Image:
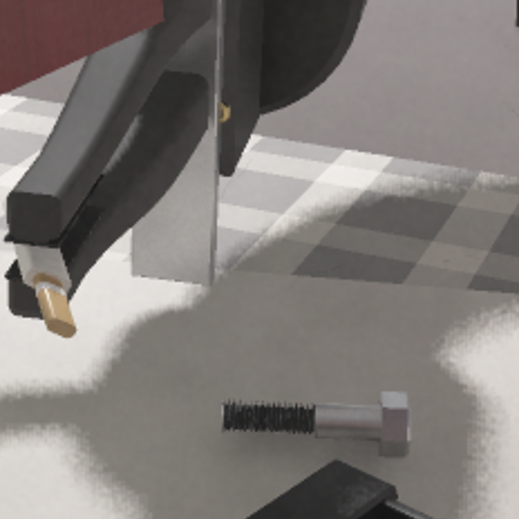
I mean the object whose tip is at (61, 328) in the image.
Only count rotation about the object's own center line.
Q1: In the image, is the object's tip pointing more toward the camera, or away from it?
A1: Toward
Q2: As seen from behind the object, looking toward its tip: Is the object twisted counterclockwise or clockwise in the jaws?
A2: Counterclockwise
